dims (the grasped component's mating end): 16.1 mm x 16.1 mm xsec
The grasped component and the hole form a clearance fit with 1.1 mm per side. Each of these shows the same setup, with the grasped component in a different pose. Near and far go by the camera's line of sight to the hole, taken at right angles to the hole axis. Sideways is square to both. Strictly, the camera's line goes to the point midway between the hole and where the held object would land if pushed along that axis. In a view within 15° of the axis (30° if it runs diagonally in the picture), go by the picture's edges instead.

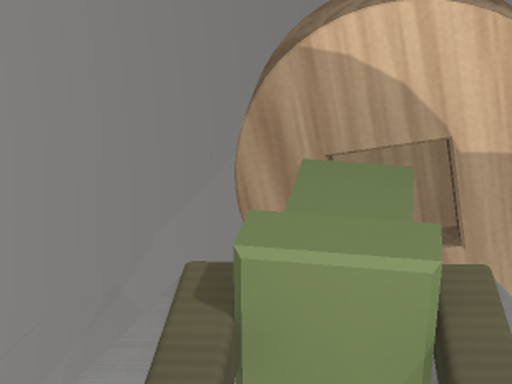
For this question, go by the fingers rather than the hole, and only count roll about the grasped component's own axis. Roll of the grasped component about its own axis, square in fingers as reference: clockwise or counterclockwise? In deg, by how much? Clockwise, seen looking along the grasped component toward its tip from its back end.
1 deg clockwise
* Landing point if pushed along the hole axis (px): (355, 195)

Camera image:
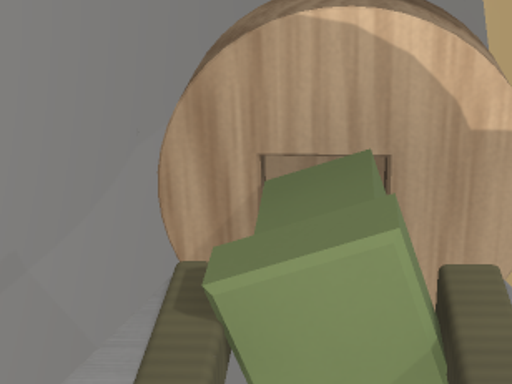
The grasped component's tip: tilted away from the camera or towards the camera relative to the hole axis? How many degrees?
0 deg
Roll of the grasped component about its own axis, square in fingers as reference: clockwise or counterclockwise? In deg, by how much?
19 deg counterclockwise
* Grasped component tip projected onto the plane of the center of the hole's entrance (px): (335, 212)

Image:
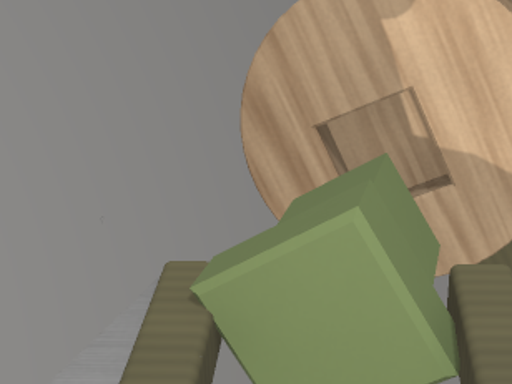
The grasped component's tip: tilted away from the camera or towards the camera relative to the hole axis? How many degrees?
0 deg
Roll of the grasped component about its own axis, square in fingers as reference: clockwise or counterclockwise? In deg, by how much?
31 deg counterclockwise
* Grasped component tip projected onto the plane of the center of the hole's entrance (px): (388, 167)

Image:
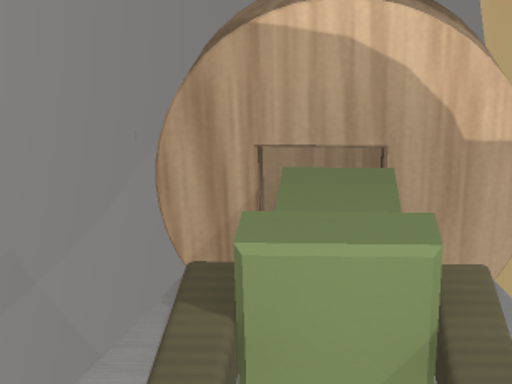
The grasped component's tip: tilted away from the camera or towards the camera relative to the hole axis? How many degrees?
2 deg away
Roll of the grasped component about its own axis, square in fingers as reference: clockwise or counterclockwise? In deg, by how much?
0 deg
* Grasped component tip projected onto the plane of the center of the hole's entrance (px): (338, 214)

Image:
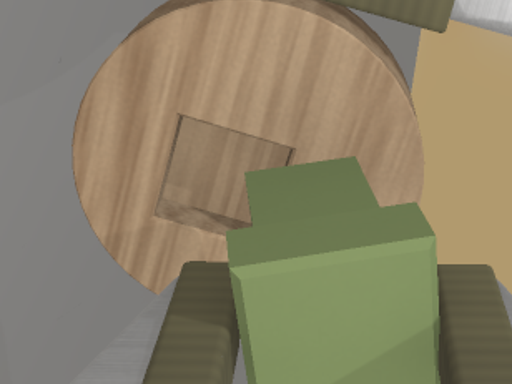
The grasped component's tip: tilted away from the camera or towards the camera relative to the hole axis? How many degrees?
3 deg away
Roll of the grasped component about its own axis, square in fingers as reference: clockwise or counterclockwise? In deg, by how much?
6 deg counterclockwise
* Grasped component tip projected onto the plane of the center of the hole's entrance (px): (308, 181)

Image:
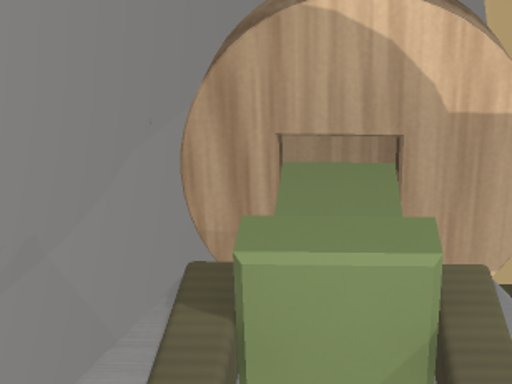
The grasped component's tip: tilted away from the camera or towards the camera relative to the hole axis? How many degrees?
0 deg
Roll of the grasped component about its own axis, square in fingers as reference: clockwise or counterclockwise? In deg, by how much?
0 deg
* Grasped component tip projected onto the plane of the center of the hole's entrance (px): (338, 192)

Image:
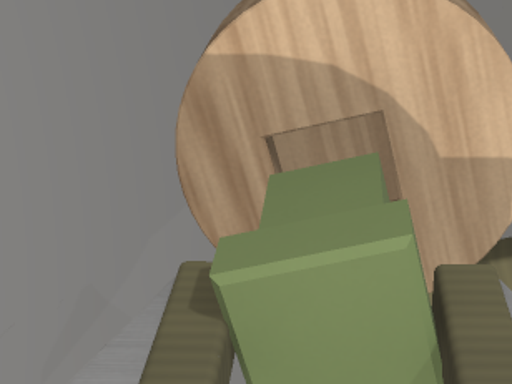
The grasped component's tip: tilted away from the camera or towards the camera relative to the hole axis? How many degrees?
0 deg
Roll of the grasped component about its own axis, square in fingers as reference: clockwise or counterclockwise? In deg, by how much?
14 deg counterclockwise
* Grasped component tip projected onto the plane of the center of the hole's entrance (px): (336, 183)

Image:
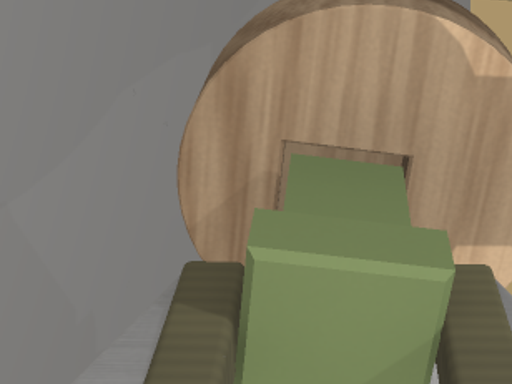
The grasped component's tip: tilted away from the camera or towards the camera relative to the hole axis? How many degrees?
0 deg
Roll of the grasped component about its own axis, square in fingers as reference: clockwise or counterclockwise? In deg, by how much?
7 deg clockwise
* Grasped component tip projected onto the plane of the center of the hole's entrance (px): (339, 203)
